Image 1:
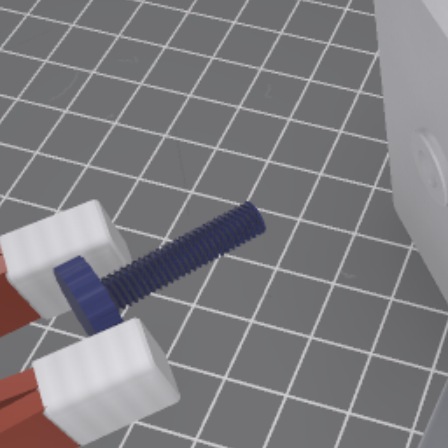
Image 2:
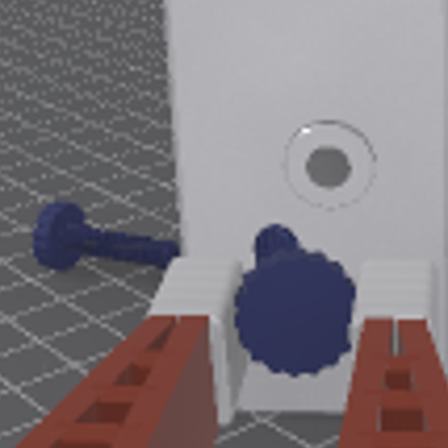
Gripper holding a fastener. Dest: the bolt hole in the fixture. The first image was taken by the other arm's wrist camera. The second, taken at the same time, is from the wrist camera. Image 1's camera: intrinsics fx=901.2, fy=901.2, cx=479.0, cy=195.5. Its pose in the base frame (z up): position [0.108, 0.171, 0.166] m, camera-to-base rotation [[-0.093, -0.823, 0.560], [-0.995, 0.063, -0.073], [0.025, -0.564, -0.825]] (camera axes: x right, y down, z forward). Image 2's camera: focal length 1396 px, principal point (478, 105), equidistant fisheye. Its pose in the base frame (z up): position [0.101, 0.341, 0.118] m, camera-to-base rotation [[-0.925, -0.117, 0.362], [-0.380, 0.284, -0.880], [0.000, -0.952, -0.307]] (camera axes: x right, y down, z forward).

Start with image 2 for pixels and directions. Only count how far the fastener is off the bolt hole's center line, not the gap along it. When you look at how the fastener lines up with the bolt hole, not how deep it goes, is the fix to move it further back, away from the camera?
No
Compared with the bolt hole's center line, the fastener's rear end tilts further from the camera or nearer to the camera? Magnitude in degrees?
11° nearer
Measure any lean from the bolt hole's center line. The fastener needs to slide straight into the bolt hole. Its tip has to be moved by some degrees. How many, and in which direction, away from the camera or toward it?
11 degrees, toward the camera.
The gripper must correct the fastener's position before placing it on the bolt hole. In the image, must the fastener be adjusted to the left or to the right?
To the right
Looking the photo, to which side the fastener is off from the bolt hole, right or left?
Left
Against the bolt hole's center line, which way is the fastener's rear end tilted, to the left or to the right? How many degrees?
10° right
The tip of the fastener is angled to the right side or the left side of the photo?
It is angled to the left side.
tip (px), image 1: (256, 216)
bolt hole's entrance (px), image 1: (427, 169)
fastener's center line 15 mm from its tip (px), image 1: (170, 262)
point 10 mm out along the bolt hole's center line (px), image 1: (372, 191)
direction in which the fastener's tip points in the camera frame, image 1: [0.75, -0.45, 0.48]
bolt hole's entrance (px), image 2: (328, 167)
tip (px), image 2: (275, 245)
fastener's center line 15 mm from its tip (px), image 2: (286, 279)
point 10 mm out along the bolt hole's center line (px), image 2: (321, 191)
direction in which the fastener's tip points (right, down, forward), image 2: [-0.23, -0.18, 0.96]
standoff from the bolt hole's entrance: 28.4 mm
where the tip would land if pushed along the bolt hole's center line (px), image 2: (301, 170)
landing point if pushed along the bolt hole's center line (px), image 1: (417, 153)
